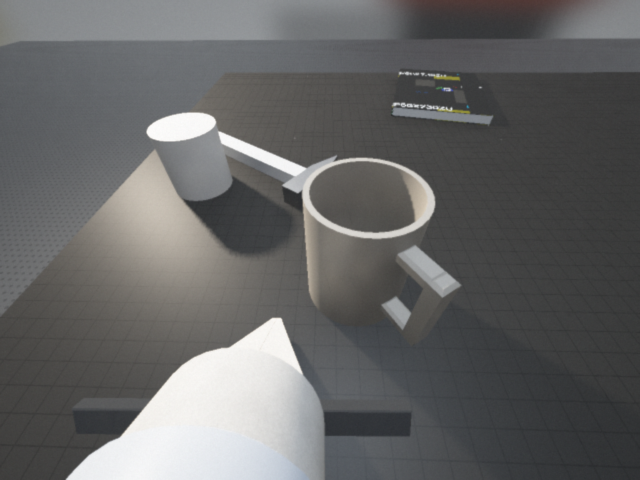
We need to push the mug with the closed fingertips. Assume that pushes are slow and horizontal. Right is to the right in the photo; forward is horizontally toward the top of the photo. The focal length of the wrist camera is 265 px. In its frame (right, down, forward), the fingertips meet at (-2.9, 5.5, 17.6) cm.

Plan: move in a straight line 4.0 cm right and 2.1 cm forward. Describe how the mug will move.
It slides along with almost no turn.

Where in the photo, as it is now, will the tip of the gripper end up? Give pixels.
(336, 294)

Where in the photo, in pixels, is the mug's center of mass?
(364, 258)

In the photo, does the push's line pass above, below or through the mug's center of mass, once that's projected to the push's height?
Through it
